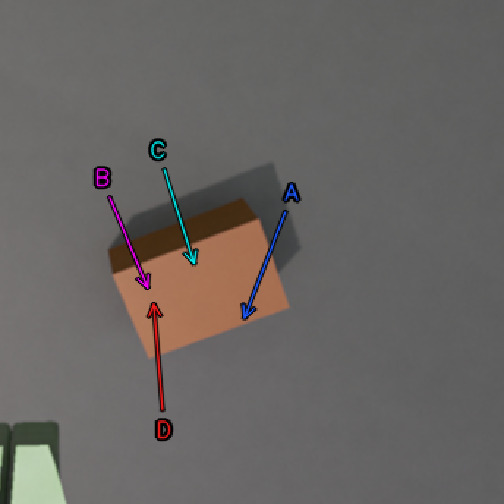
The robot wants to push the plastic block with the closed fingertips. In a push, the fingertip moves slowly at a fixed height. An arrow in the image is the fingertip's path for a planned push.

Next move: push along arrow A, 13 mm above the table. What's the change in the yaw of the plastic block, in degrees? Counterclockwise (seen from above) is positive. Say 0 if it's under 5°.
-29
